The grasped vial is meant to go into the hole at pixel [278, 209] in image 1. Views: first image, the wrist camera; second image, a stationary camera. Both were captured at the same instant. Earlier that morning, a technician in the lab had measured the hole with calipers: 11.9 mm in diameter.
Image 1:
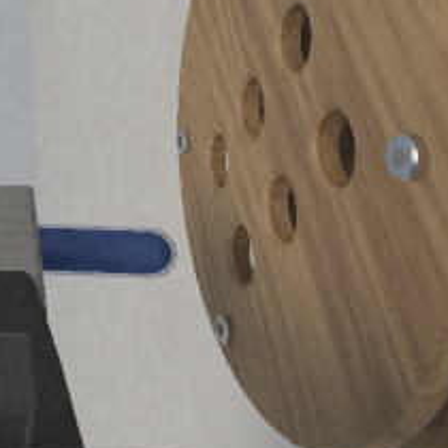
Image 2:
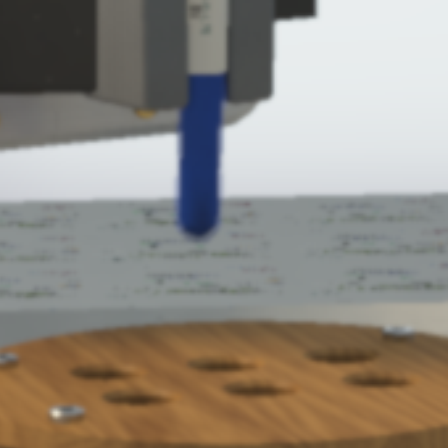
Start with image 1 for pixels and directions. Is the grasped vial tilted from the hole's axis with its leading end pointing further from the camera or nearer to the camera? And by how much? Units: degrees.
nearer, 2°

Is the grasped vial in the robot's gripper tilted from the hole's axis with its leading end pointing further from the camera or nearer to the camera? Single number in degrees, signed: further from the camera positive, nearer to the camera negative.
-2

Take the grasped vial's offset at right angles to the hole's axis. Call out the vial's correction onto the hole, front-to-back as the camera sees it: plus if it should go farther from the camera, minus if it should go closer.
+5.8 mm
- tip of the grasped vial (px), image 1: (175, 253)
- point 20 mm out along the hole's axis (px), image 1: (166, 210)
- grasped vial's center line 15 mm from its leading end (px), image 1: (85, 250)
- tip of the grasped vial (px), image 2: (197, 240)
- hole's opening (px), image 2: (225, 363)
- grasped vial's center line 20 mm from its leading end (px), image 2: (200, 129)
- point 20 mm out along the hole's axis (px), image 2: (225, 252)
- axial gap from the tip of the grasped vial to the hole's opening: 20.6 mm
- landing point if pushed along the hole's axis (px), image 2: (198, 354)
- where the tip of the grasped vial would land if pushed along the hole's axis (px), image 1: (298, 252)
